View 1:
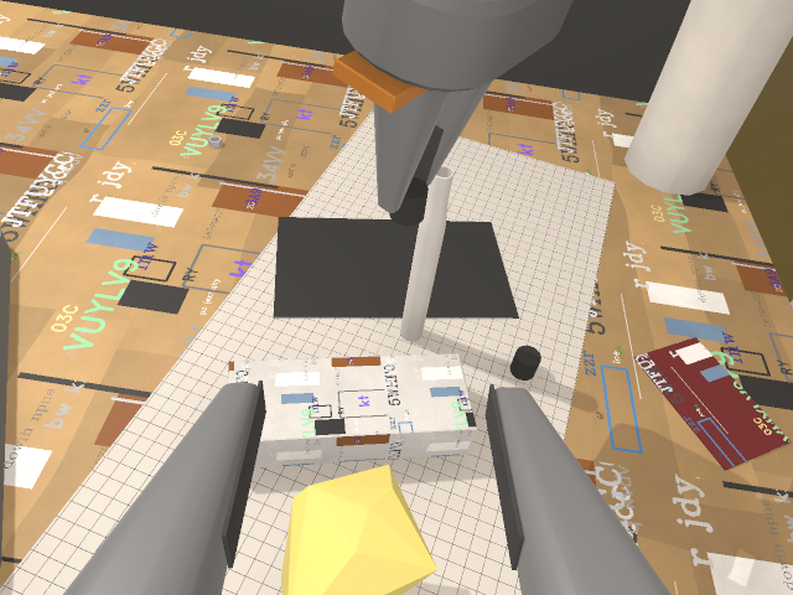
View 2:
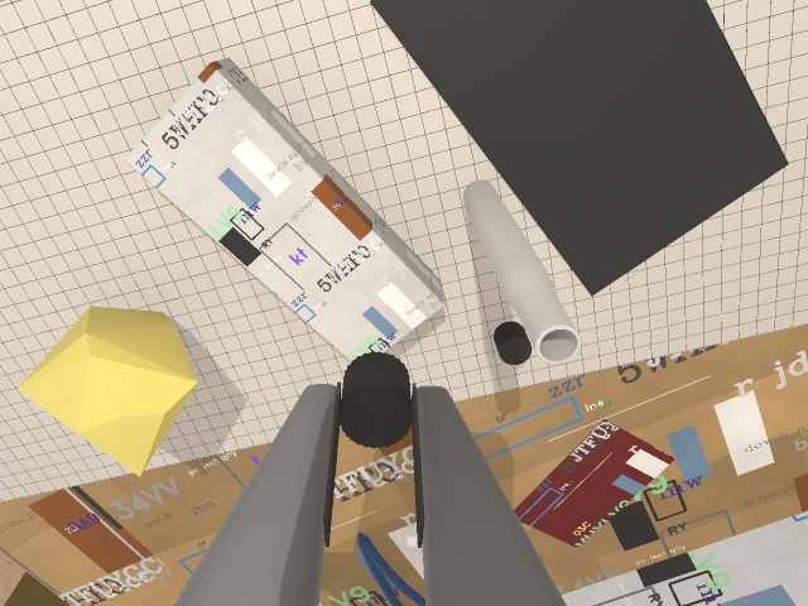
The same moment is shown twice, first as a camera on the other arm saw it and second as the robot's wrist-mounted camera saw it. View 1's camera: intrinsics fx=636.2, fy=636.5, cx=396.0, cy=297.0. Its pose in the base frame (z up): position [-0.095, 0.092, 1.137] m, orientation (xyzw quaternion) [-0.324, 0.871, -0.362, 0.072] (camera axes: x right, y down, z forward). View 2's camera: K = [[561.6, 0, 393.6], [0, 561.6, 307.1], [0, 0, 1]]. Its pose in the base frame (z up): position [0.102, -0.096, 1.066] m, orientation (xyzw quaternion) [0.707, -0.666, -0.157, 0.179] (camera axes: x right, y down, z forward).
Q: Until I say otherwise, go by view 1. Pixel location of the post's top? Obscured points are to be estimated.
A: [443, 171]
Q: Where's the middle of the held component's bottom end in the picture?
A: [406, 214]
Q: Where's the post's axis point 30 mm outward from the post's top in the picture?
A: [453, 119]
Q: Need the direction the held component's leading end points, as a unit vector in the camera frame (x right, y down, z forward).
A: [-0.09, 0.69, 0.72]
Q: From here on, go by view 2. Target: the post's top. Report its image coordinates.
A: [558, 345]
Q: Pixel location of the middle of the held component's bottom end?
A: [376, 379]
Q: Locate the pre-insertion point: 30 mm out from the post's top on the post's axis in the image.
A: [601, 426]
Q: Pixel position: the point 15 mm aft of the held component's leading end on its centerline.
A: [375, 418]
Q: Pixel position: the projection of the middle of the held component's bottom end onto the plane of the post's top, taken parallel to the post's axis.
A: [376, 371]
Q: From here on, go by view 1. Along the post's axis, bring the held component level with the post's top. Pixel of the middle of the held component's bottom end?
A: [405, 220]
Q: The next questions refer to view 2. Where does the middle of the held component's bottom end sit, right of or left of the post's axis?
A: left
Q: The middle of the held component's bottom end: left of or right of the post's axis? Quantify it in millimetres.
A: left, 44.4 mm
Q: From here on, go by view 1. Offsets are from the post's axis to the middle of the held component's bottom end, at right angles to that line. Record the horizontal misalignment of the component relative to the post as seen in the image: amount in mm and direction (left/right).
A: 13.4 mm left
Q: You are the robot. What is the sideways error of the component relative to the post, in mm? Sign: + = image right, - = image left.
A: -13.4 mm
